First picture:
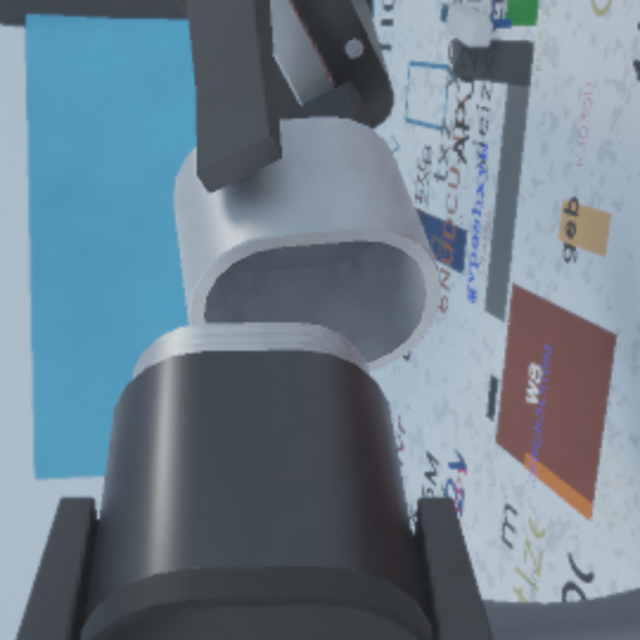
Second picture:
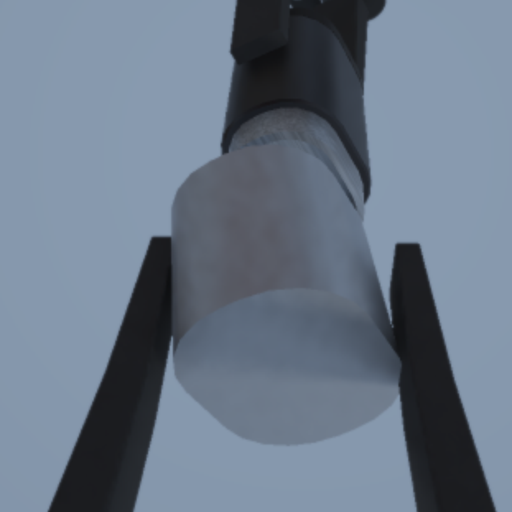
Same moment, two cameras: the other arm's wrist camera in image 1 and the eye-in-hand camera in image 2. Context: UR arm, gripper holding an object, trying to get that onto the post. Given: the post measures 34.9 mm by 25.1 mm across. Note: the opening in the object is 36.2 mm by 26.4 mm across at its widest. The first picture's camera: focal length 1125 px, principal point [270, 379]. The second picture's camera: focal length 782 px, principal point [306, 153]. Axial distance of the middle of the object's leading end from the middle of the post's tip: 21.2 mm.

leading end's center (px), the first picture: [316, 310]
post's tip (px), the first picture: [251, 393]
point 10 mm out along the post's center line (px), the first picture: [250, 354]
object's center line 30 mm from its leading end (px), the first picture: [289, 204]
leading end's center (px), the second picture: [271, 228]
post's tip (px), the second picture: [296, 196]
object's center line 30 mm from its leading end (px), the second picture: [291, 359]
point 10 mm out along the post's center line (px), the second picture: [295, 227]
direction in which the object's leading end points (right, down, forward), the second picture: [-0.14, -0.63, 0.77]
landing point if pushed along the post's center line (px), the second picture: [275, 160]
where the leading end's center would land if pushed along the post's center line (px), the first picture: [324, 389]
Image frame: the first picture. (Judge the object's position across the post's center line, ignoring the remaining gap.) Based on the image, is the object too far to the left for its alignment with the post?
No
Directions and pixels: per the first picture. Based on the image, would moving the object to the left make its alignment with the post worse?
No
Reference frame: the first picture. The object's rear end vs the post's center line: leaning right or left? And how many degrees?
left, 6°
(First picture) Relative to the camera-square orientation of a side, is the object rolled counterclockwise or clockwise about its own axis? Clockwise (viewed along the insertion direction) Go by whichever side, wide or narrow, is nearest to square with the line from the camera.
counterclockwise
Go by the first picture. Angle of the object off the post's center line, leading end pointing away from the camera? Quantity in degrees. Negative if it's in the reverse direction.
7
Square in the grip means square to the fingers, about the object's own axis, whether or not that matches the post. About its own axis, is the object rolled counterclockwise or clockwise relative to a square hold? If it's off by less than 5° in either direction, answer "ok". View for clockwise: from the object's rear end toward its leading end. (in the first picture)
counterclockwise
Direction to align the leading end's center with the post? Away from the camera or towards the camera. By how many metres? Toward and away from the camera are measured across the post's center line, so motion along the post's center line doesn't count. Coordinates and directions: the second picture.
away, 0.0096 m
